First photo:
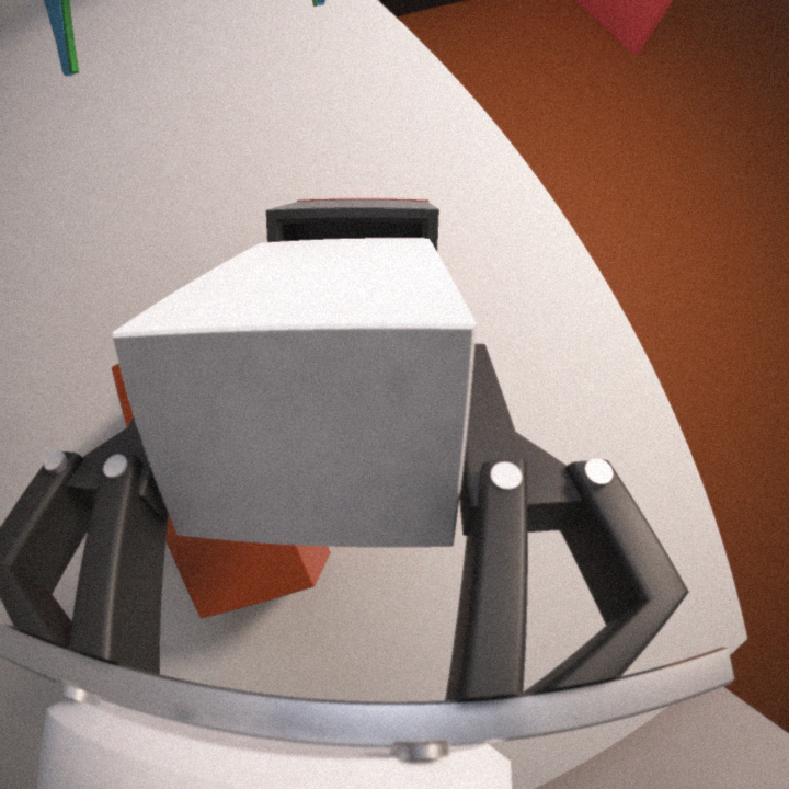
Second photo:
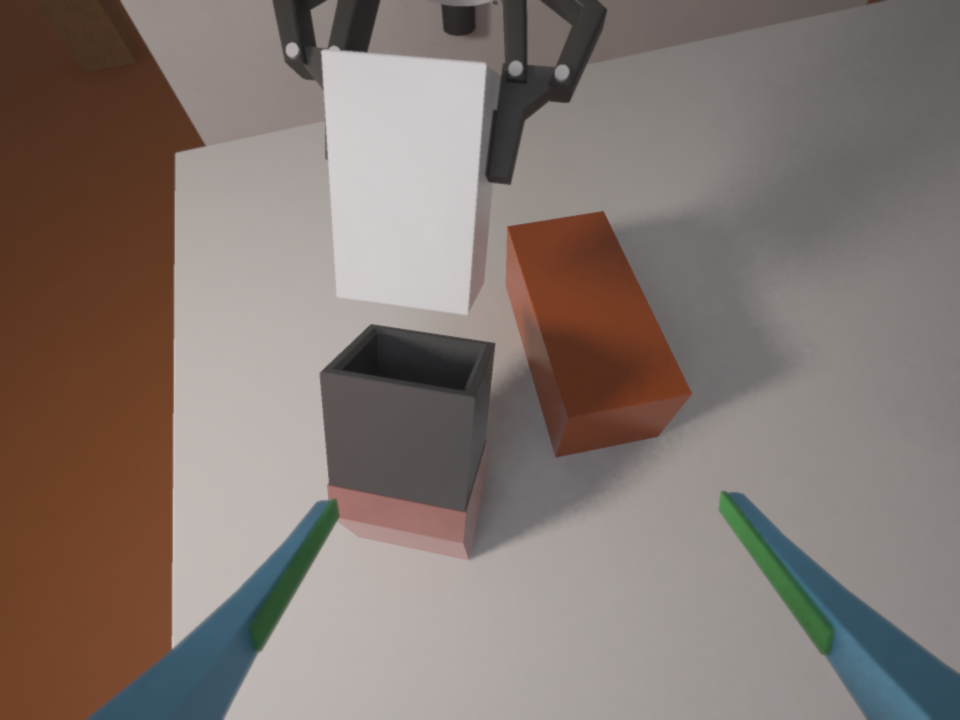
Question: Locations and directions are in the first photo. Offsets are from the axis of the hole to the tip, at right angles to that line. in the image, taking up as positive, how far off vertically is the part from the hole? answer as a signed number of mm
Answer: -1.5 mm
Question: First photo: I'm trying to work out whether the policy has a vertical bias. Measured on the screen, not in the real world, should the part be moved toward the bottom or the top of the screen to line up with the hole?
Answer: Top
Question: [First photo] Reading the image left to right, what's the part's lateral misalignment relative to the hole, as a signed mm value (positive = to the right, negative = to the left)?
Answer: +0.8 mm
